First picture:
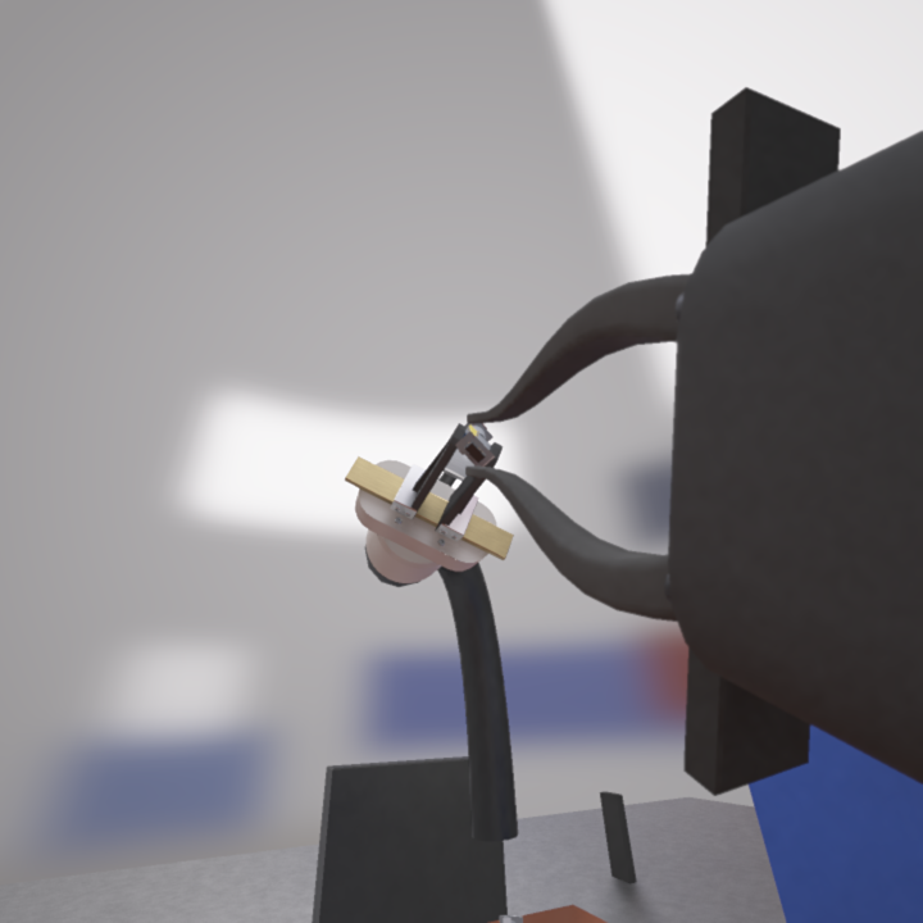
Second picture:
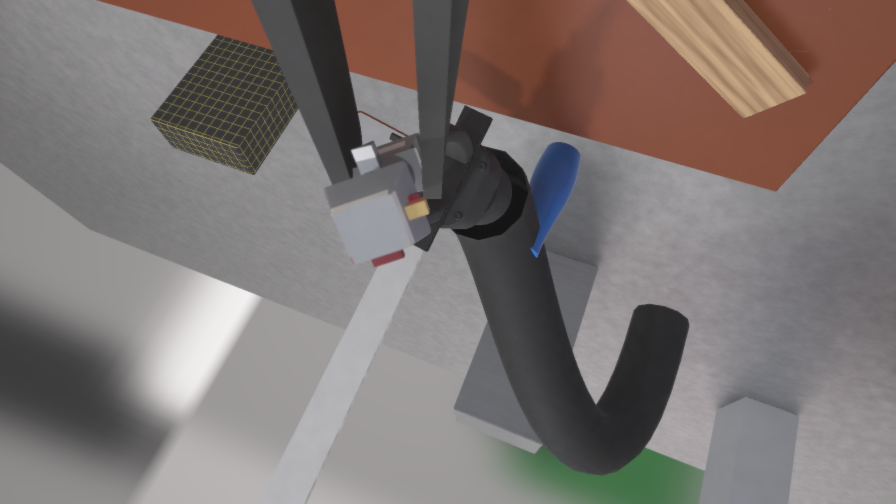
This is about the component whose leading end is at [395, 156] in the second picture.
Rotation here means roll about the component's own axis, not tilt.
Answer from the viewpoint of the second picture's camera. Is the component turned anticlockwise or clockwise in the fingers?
Anticlockwise
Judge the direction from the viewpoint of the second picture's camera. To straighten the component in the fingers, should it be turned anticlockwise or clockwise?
Clockwise
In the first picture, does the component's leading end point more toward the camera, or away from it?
Toward
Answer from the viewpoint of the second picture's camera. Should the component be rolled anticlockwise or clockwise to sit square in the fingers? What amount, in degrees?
19° clockwise
